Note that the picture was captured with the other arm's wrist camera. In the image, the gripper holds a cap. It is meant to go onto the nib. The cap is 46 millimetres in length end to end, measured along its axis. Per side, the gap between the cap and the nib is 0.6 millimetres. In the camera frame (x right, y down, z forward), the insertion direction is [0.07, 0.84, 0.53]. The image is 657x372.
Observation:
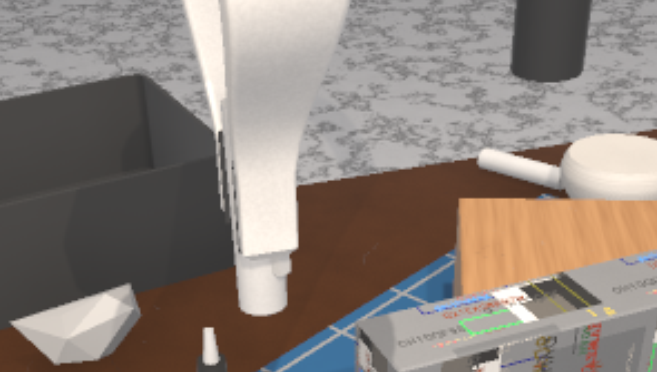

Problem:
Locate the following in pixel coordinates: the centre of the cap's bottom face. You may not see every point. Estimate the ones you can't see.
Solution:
(263, 304)

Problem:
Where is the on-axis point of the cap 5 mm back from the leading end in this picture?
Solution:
(261, 284)

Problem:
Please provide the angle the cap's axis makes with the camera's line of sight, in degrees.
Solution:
61.8

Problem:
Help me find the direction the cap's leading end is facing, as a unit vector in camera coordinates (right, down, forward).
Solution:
[0.09, 0.87, 0.48]

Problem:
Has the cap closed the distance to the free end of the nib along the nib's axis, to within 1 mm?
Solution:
yes

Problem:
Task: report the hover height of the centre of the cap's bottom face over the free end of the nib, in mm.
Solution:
0.4

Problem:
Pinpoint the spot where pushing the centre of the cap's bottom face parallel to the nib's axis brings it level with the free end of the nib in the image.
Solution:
(263, 306)

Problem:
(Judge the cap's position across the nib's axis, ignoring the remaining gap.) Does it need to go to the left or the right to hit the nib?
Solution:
left

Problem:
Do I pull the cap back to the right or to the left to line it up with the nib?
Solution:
left

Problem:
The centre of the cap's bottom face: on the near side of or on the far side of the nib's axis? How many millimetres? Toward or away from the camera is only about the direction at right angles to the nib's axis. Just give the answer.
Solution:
7.7 mm to the far side

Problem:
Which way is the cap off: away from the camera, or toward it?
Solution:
away
